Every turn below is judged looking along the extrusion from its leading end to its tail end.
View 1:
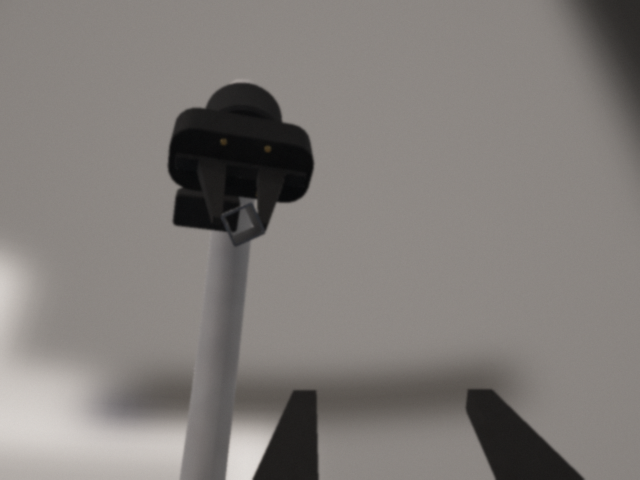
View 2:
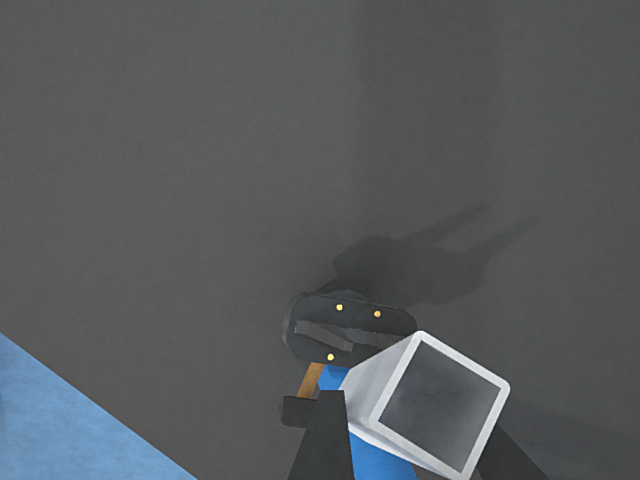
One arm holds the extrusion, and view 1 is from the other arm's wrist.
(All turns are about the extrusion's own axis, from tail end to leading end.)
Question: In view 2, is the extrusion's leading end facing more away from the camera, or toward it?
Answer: Away

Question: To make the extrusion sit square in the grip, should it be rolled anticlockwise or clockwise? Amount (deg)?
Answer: 31.5° clockwise

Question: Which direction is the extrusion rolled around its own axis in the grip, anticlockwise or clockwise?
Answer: Anticlockwise
